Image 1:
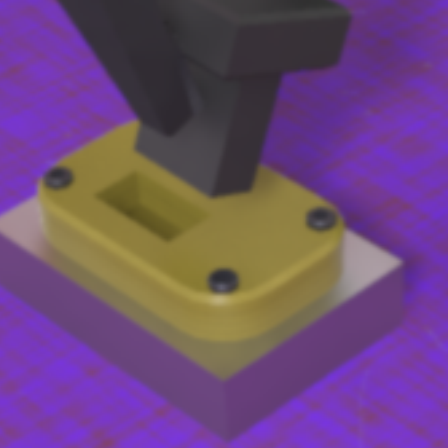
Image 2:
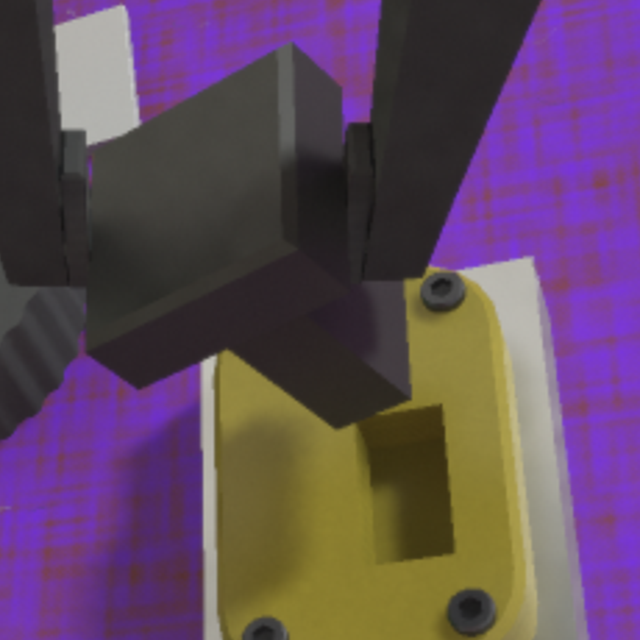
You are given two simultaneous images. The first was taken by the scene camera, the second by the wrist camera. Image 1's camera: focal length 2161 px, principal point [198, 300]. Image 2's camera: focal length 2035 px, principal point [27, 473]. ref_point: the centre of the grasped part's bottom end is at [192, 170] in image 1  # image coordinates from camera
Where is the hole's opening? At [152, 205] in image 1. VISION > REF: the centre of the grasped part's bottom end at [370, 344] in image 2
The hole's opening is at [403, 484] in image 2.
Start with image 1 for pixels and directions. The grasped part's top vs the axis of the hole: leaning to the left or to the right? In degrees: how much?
17° right

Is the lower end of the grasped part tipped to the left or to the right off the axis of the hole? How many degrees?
17° left

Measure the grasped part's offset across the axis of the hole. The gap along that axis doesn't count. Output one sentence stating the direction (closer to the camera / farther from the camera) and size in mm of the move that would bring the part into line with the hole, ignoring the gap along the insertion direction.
Move it 8 mm farther from the camera.

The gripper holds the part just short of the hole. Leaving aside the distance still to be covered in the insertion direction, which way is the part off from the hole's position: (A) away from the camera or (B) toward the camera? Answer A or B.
B

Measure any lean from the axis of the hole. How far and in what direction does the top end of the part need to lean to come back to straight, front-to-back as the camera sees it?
13° toward the camera

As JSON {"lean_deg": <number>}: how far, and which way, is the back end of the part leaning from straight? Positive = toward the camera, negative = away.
{"lean_deg": -13}

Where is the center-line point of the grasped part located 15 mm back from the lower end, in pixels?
[215, 80]

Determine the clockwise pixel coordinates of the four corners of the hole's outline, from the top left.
[92, 195], [136, 169], [212, 215], [168, 242]

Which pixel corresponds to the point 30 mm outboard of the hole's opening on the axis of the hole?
[137, 45]

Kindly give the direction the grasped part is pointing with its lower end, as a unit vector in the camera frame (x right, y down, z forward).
[-0.23, 0.88, 0.42]

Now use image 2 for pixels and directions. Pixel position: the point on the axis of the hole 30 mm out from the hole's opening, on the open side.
[334, 326]

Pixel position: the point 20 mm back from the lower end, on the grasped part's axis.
[251, 248]

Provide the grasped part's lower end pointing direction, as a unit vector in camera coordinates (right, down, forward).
[0.67, 0.42, 0.61]

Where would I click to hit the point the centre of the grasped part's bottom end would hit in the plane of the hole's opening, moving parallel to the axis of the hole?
[394, 402]

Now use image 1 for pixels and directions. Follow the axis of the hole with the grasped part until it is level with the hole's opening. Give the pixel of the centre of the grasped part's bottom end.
[196, 231]
